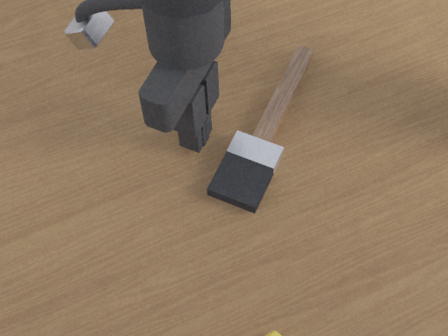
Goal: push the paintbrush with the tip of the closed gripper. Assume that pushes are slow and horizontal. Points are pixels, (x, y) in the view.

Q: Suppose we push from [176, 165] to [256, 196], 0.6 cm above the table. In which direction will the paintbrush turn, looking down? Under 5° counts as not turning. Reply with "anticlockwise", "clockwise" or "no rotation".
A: anticlockwise
